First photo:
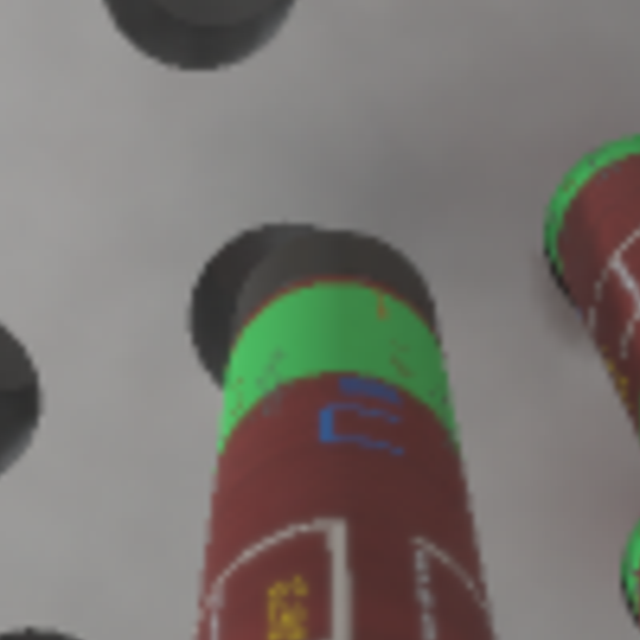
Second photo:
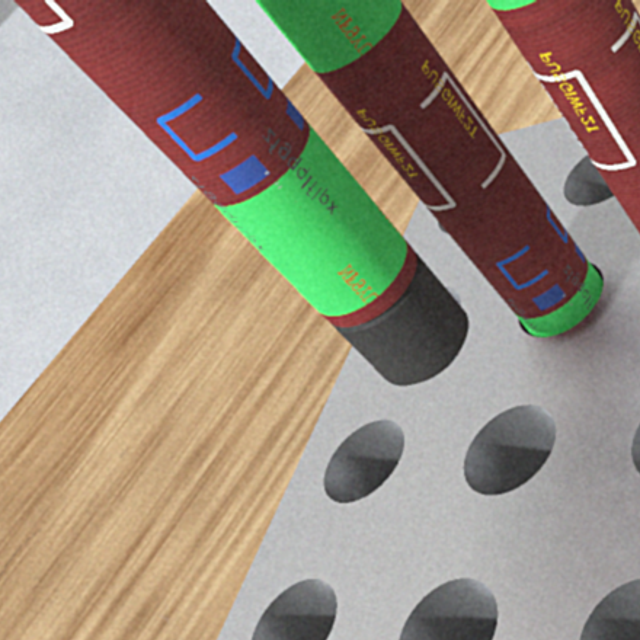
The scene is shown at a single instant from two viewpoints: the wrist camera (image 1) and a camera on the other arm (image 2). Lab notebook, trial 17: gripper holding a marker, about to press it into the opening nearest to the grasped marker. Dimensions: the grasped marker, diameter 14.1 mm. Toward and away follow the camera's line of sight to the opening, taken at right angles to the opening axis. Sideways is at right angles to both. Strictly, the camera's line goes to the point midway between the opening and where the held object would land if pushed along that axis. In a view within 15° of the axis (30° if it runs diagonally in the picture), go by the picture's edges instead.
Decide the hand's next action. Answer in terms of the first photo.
Swing the marker's back end 2° up in the image, pivoting on its leading end. Move the marker 3 mm left and 4 mm down in the image. Then guide it straight in.
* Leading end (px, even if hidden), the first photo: (334, 323)
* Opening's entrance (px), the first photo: (287, 318)
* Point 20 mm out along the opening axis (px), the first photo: (283, 383)
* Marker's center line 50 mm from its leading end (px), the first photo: (342, 590)
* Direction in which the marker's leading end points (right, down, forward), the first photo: [0.13, -0.28, 0.95]
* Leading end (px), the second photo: (427, 347)
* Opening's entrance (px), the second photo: (509, 448)
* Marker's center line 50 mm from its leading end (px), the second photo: (163, 55)
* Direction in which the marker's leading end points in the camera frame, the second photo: [0.44, 0.58, 0.69]
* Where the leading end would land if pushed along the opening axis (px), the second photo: (501, 425)
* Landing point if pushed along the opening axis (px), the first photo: (332, 269)
